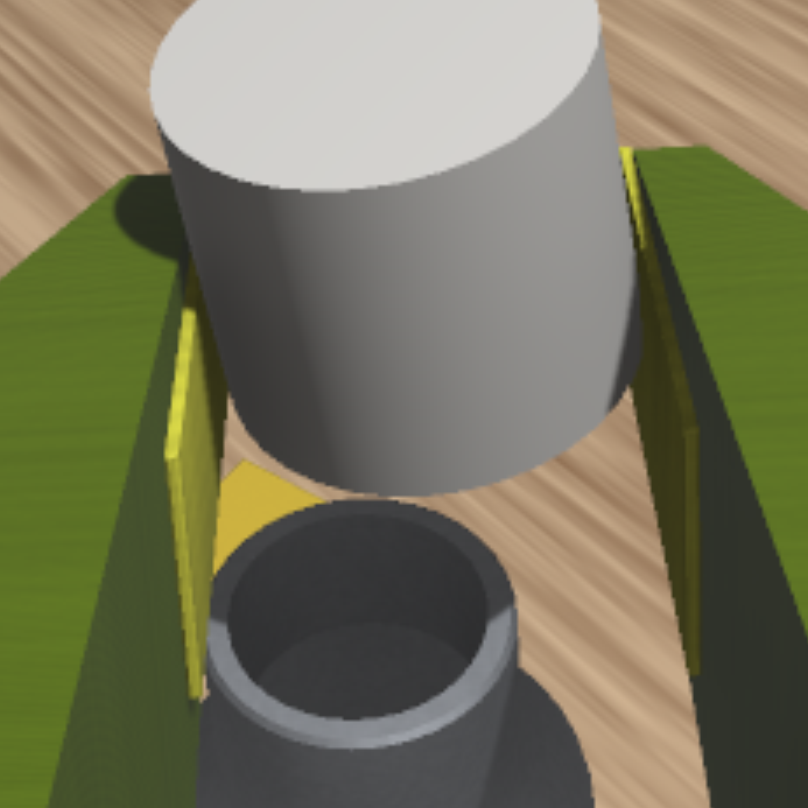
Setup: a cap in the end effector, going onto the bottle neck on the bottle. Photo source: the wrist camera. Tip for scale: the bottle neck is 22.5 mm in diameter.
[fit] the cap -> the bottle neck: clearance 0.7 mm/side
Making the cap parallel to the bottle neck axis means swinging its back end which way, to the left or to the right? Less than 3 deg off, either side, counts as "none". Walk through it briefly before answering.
Lower end at (435, 347)
20 mm back along its center line: (386, 114)
If it were straight, that would be at (421, 118)
The difference has a component of 34.4 px to the left
At about 15.68 px/mm, that's 34.4 / 15.68 = 2.2 mm
Its back end leans asin(2.2 / 20) = 6° that way, so its lower end points to the right
Final answer: Right
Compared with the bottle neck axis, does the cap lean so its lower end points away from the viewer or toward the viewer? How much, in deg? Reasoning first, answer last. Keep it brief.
If it were straight, the cap would be seen about 46° from end-on
It's seen about 49° from end-on
Its back end leans 49 - 46 = 3° away from the viewer, so its lower end points toward the viewer
Final answer: Toward, 3 deg
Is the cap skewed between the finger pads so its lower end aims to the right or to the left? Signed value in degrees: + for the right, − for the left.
7
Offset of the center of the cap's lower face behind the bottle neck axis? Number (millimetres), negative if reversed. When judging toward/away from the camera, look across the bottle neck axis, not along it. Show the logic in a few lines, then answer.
Lower end at (435, 347), bottle neck at (357, 613)
Gap along the axis ≈ 18.9 mm
Pushed straight on, it lands at (446, 536)
Its miss has a component of 70.0 px away from the viewer
Scale that way ≈ 10.8 px/mm
Offset = 70.0 / 10.8 = 6.5 mm
Final answer: 6.5
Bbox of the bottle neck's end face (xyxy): [205, 499, 509, 738]
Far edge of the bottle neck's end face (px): (351, 499)
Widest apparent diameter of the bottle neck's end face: 305 px
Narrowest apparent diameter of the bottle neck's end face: 239 px
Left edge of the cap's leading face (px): (230, 379)
